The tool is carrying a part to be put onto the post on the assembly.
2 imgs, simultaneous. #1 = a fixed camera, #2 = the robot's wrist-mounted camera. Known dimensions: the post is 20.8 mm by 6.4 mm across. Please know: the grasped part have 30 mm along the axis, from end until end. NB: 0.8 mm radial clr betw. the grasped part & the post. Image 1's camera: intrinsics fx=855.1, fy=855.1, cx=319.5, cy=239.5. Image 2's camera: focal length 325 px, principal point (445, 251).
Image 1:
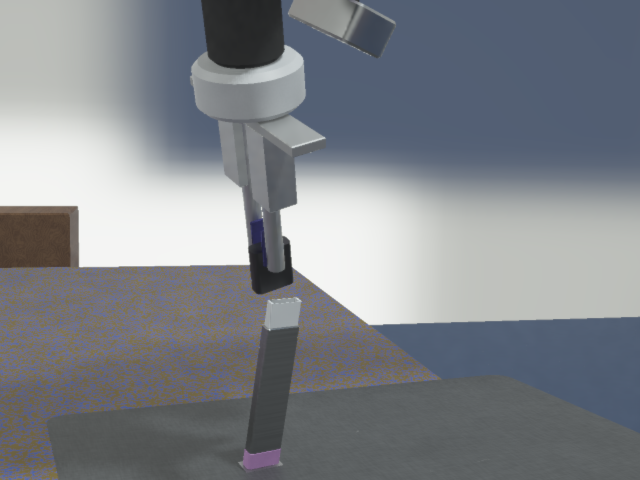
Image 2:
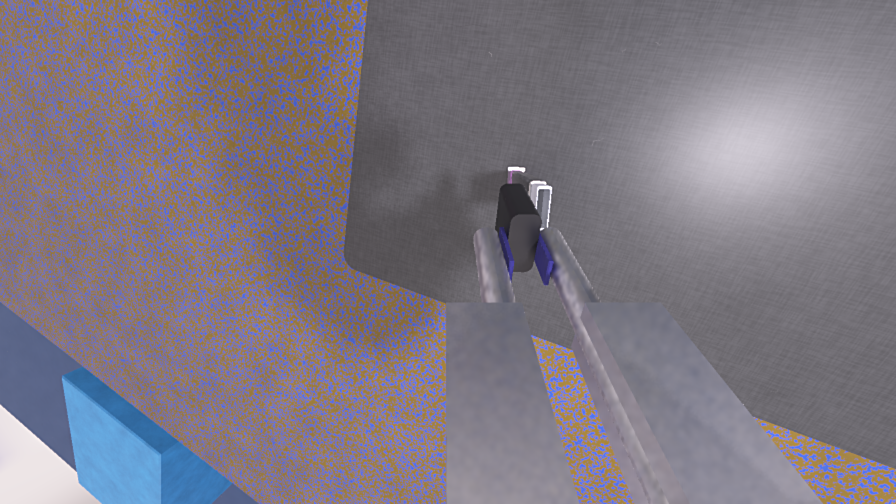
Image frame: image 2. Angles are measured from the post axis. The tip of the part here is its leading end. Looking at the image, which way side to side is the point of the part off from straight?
Left
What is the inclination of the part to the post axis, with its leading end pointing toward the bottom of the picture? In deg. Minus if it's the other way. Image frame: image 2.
-16.5
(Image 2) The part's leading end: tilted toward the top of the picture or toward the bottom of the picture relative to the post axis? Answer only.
Up
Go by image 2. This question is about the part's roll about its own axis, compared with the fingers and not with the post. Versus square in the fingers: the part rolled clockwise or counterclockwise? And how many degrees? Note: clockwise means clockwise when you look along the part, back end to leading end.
Clockwise, 1.3°
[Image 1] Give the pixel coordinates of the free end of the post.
(284, 300)
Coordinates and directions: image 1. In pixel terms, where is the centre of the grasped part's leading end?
(273, 285)
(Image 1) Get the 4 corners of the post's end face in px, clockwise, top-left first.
(267, 300), (296, 297), (301, 301), (272, 304)
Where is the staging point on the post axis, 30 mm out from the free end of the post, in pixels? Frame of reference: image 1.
(291, 254)
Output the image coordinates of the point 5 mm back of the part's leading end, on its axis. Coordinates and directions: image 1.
(272, 278)
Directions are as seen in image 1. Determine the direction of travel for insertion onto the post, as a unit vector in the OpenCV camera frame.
[-0.15, 0.94, 0.31]
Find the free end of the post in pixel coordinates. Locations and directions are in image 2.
(542, 209)
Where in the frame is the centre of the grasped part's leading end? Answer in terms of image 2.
(509, 210)
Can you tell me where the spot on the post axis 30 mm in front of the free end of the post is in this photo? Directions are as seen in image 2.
(557, 222)
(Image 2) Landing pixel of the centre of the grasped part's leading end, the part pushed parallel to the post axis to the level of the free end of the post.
(508, 208)
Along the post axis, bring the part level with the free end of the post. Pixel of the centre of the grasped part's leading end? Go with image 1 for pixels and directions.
(272, 291)
